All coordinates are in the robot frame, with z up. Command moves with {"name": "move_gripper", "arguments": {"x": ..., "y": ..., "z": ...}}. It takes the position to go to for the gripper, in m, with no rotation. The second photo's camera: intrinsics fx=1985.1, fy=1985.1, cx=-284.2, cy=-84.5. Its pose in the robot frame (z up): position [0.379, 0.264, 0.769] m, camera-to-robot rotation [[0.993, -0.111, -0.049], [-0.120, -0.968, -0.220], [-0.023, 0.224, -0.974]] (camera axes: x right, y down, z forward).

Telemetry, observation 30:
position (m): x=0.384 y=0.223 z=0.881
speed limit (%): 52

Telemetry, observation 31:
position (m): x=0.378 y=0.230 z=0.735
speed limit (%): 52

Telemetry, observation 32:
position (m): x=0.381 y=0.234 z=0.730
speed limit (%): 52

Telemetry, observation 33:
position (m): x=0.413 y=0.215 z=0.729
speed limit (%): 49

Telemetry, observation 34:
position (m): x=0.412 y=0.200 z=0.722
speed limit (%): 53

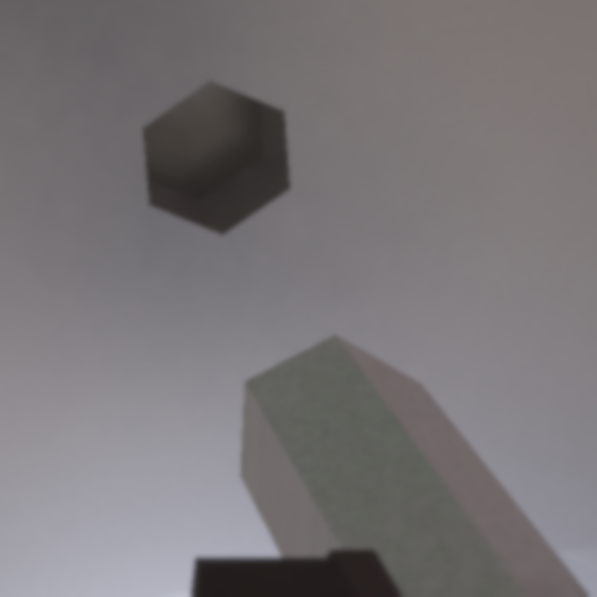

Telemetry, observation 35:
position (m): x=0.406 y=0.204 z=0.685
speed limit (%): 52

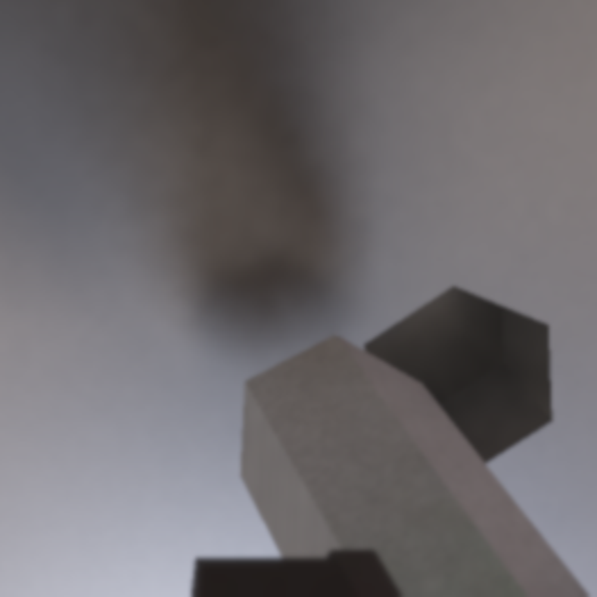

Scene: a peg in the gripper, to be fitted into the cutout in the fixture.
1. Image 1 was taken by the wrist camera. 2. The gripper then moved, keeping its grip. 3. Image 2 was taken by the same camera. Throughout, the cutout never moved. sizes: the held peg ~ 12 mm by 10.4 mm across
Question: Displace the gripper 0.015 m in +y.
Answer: {"name": "move_gripper", "arguments": {"x": 0.406, "y": 0.219, "z": 0.685}}
